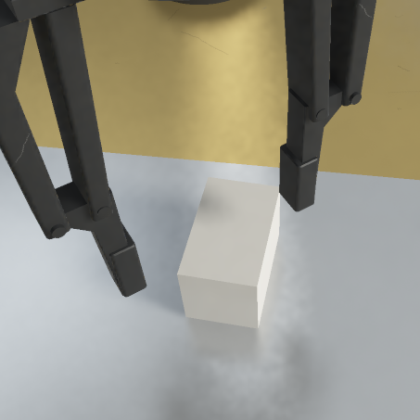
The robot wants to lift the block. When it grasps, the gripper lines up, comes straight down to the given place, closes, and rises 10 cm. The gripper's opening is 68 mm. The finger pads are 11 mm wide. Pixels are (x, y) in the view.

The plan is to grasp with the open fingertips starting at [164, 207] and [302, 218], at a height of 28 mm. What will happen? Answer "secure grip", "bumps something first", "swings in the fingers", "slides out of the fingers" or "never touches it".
secure grip
